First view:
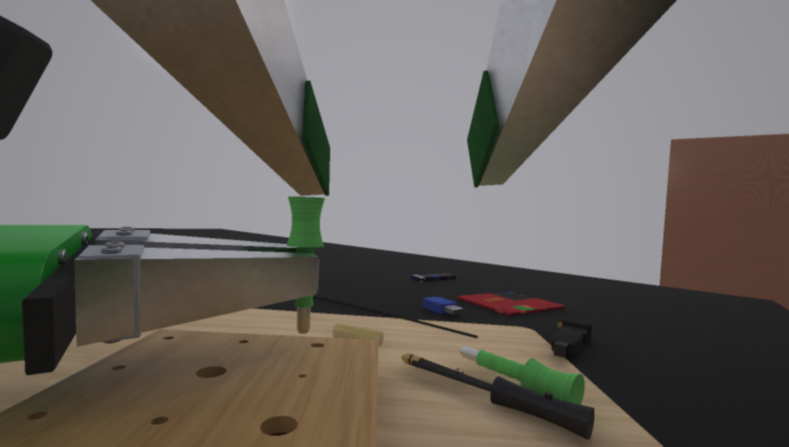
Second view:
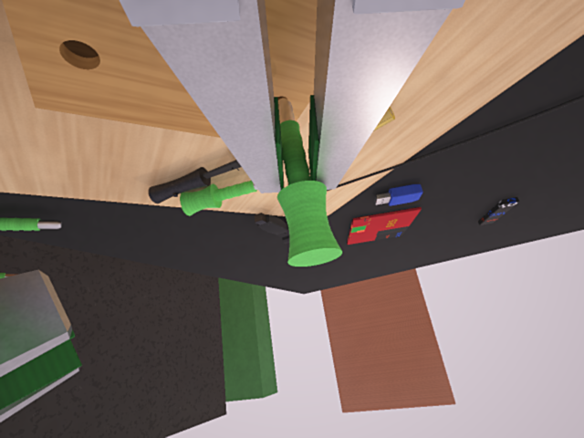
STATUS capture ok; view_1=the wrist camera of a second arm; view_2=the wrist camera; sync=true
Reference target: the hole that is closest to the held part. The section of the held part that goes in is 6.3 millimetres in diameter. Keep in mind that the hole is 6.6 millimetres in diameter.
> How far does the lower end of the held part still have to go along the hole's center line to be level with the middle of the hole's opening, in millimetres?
6.8 mm
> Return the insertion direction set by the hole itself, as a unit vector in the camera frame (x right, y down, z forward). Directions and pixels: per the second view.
[-0.15, -0.91, 0.38]
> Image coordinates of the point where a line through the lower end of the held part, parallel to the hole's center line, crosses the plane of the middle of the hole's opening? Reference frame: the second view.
[280, 88]
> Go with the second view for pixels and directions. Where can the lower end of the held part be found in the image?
[282, 102]
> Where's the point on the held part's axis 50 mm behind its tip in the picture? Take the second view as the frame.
[306, 215]
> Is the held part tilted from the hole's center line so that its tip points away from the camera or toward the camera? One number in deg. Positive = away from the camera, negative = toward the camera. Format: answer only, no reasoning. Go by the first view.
-1
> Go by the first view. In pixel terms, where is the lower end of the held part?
[303, 332]
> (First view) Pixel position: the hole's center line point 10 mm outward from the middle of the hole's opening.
[318, 325]
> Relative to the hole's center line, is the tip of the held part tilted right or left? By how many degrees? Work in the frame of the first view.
right, 2°
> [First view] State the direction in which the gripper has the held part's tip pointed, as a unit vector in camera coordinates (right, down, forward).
[-0.03, 1.00, 0.02]
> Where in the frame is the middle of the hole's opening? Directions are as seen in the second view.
[280, 102]
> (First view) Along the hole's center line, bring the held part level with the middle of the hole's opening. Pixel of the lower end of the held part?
[302, 346]
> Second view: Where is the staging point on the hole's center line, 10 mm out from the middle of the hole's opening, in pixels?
[283, 120]
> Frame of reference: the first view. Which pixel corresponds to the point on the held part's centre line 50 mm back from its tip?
[305, 229]
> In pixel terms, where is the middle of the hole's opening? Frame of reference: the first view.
[317, 345]
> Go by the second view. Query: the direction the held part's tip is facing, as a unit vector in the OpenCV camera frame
[-0.17, -0.90, 0.40]
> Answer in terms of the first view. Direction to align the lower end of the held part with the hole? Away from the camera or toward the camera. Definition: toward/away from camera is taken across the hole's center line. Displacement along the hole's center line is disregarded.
away
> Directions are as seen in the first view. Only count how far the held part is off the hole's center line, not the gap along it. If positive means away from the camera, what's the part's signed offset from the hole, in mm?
-1.9 mm
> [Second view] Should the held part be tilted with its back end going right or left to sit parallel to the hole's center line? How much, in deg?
left, 1°
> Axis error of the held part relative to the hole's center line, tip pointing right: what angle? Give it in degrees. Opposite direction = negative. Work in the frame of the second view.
-1
